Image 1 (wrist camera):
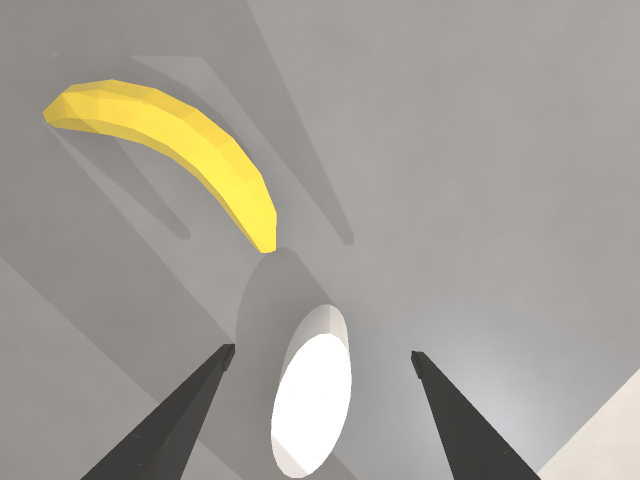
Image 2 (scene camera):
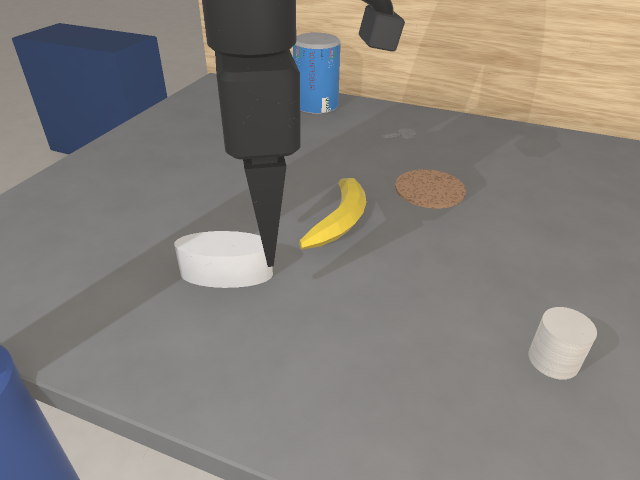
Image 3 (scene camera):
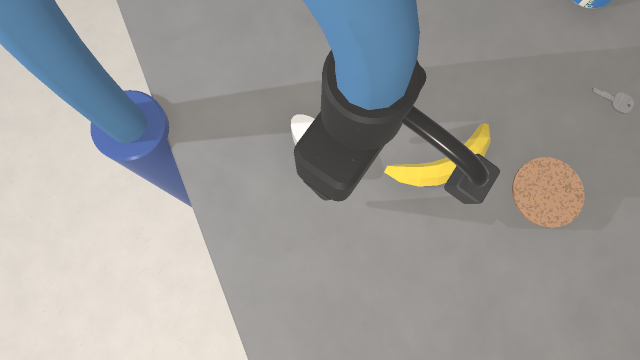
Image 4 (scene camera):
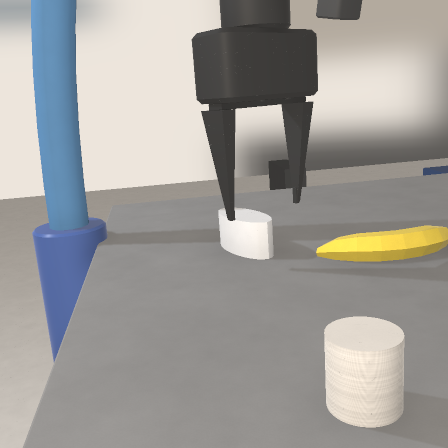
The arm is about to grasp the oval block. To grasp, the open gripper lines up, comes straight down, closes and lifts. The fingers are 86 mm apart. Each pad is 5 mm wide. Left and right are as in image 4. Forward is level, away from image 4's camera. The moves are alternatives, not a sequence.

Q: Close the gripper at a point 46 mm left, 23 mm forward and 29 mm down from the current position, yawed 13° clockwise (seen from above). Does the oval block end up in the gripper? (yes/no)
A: no

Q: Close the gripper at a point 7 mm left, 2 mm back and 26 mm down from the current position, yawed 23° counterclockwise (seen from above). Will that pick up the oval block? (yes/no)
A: no

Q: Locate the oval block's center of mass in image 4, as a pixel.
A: (244, 231)

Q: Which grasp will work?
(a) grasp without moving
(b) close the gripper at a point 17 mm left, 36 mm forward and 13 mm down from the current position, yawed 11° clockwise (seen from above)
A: (b)

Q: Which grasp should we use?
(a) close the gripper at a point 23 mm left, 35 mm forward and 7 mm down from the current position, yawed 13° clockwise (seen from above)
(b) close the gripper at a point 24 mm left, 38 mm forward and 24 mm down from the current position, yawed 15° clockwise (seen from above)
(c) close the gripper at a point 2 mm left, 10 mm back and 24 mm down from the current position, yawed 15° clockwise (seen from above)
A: (b)

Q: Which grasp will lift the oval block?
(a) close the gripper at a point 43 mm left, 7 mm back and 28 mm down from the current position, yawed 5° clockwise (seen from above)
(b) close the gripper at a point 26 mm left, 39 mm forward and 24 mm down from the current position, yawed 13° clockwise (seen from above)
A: (b)

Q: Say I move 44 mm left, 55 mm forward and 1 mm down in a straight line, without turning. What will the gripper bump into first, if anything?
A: Nothing

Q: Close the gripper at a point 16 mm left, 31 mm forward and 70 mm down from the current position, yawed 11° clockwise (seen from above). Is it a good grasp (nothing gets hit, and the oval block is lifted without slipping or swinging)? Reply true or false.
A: false

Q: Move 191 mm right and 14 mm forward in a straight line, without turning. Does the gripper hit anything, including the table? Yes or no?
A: No
